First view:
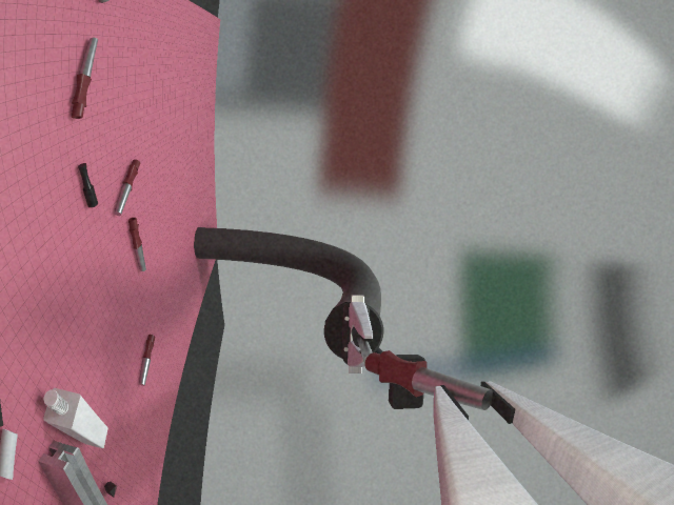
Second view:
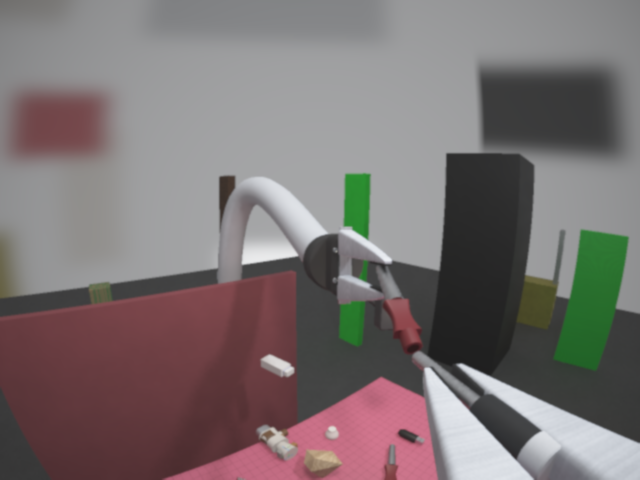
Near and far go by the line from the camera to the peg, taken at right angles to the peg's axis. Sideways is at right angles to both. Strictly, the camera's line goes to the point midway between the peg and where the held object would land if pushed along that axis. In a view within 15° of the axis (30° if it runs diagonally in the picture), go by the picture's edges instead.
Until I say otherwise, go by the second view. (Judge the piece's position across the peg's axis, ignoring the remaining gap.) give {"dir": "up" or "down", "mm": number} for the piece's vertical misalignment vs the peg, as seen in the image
{"dir": "up", "mm": 2.3}
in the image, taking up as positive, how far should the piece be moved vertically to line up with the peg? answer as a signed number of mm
-2.3 mm
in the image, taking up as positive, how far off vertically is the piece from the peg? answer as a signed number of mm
+2.3 mm
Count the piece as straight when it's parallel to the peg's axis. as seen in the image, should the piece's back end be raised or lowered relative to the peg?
it should be lowered.
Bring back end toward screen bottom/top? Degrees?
Toward screen bottom, 24°
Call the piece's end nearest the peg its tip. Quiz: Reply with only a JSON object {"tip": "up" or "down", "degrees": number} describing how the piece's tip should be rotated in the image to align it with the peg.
{"tip": "up", "degrees": 24}
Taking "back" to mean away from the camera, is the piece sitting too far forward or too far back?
too far back
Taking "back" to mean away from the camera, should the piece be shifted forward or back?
forward
